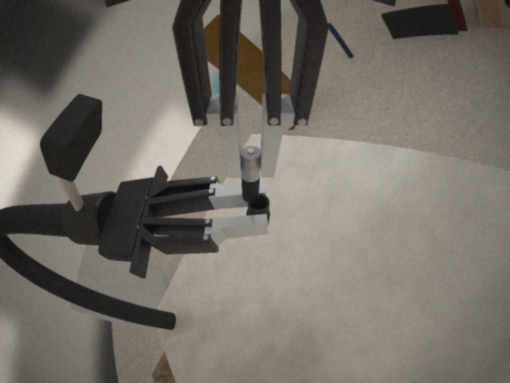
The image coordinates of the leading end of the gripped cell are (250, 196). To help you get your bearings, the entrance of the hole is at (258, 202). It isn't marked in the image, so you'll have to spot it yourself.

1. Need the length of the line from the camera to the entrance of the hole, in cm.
18.5 cm
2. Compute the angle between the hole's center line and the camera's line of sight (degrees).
34°
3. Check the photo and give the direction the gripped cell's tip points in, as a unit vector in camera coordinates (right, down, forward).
[-0.02, 0.61, 0.79]
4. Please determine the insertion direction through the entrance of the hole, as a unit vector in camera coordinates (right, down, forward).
[-0.01, 0.60, 0.80]
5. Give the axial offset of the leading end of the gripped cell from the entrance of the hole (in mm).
3.4 mm
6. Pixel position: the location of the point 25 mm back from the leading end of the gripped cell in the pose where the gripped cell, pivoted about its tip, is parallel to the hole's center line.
(250, 176)
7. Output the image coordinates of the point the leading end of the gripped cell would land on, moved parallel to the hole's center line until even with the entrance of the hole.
(250, 198)
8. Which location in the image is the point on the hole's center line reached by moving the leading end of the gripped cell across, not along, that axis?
(258, 199)
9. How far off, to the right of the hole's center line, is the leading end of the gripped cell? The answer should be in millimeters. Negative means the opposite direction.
-7.2
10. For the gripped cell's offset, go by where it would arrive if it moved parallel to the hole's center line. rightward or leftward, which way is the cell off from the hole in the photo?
leftward
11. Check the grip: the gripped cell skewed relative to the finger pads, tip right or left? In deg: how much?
left, 1°
